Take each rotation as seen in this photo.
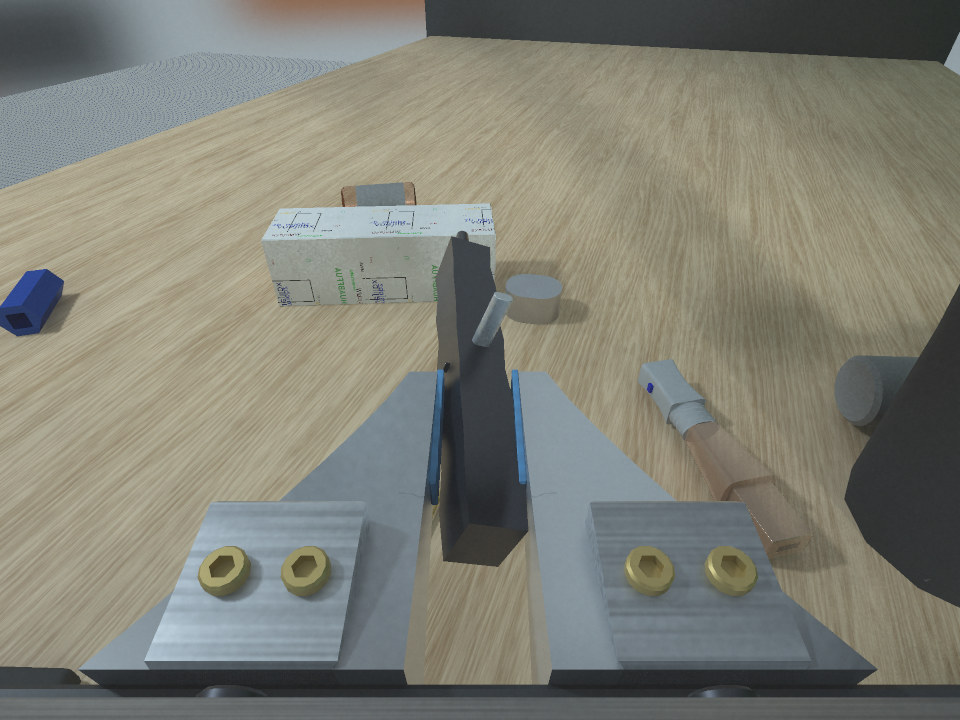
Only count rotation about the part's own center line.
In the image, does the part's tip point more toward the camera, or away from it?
away
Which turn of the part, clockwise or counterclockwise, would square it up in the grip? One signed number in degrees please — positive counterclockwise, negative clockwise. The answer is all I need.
20
